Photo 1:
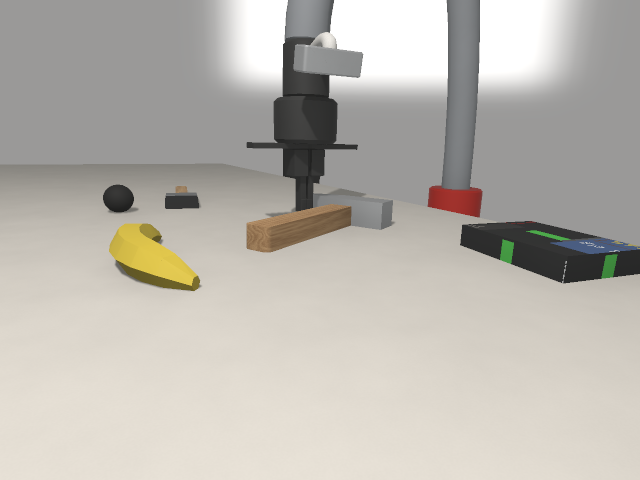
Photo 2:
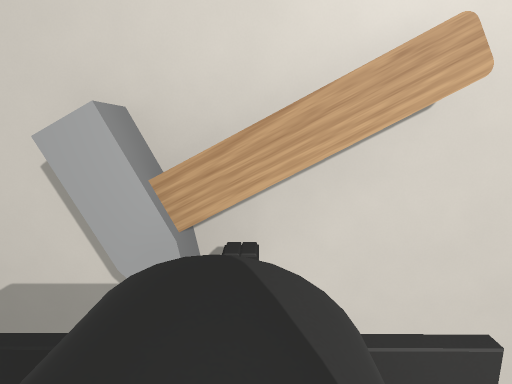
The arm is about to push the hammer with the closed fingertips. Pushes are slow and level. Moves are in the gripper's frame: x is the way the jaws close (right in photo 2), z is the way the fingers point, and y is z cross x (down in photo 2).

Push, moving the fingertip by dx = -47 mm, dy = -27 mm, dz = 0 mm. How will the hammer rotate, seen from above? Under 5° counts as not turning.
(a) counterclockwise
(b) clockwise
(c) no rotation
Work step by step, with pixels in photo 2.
The push goes from (242, 256) to (144, 202).
In photo 2, it goes mostly left.
The center of mass is at (150, 203).
The push's line passes through the center of mass.
Pushing left, through the center of mass, slides it with almost no turn.
Answer: c

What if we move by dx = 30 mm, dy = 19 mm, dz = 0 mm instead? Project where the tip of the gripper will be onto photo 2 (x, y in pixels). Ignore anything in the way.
(301, 291)

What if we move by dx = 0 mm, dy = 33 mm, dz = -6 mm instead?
(242, 323)

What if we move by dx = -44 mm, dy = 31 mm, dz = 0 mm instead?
(158, 311)

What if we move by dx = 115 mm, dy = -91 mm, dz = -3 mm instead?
(510, 55)

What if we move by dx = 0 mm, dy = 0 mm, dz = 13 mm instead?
(243, 246)
